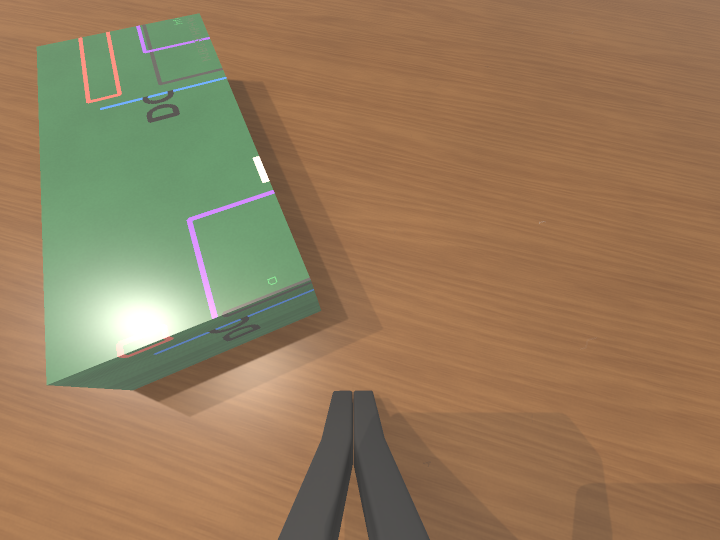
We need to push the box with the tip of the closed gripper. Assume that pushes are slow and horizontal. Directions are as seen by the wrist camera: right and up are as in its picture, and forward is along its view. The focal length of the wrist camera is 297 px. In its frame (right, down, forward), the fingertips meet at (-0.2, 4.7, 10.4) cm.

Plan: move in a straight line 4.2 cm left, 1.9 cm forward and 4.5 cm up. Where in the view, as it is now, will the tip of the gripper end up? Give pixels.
(253, 273)

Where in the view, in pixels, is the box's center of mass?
(171, 171)

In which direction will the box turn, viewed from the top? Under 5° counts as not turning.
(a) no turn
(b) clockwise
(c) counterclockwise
a
